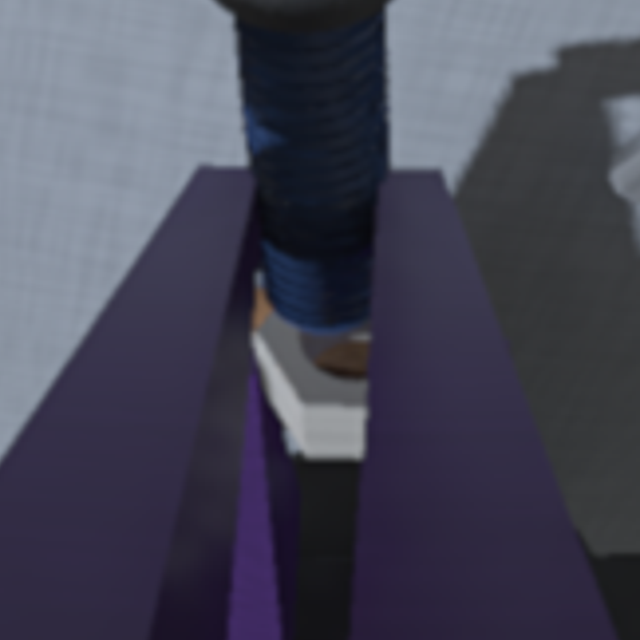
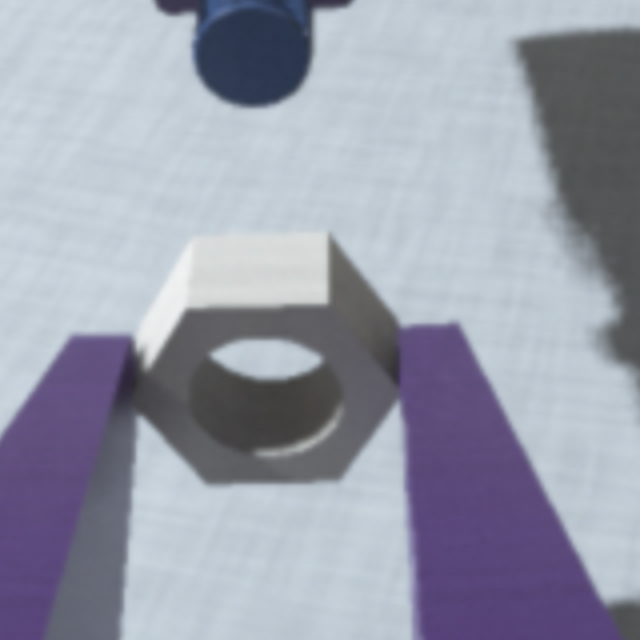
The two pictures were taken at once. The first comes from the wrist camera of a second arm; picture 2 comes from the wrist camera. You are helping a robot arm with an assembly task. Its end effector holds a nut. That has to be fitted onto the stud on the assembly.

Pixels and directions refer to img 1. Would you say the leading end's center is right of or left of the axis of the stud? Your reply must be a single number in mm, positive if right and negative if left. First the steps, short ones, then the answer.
Leading end at (358, 333), stud at (327, 284)
Gap along the axis ≈ 25.6 mm
Pushed straight on, it lands at (350, 182)
Its miss has a component of 28.7 px right
Scale that way ≈ 10.9 px/mm
Offset = 28.7 / 10.9 = 2.6 mm
Final answer: 2.6
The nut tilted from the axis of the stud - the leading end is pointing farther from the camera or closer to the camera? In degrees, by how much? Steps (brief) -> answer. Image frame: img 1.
Leading end at (358, 333)
10 mm back along its center line: (361, 383)
If it were straight, that would be at (361, 383)
The difference has a component of 0.0 px farther from the camera
At about 7.34 px/mm, that's 0.0 / 7.34 = 0.0 mm
Its back end leans asin(0.0 / 10) = 0° that way
Final answer: 0°
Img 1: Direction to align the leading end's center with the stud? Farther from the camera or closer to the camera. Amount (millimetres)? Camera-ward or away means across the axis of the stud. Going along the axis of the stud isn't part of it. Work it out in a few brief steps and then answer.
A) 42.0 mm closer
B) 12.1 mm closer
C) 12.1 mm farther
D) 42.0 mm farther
Img 1: leading end at (358, 333), stud at (327, 284)
Img 2: leading end at (268, 323), stud at (252, 58)
Let g be the gap along the axis, d the offset away from img 1's camera, and s the offset to the right in img 1
s ≈ 2.6 mm
In img 1 it looks 5.6 mm out along the axis: 0.6 g - 0.8 d + 0.01 s = 5.6
In img 2 it looks 22.7 mm out along the axis: 0.48 g + 0.88 d - 0.05 s = 22.7
Solving: g = 25.4 mm, d = 12.1 mm
Final answer: B
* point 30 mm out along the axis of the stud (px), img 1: (340, 451)
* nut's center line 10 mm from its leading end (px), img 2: (265, 397)
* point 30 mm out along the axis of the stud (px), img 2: (237, 236)
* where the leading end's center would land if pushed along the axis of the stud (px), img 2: (276, 166)
